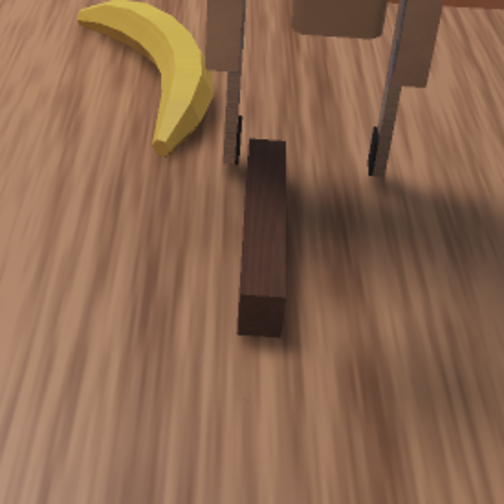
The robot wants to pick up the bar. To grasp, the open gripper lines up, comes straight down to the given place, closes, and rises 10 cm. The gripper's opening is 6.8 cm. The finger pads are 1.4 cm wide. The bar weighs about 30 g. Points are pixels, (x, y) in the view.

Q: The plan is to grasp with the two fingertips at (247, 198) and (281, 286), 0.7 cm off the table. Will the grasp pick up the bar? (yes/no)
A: no
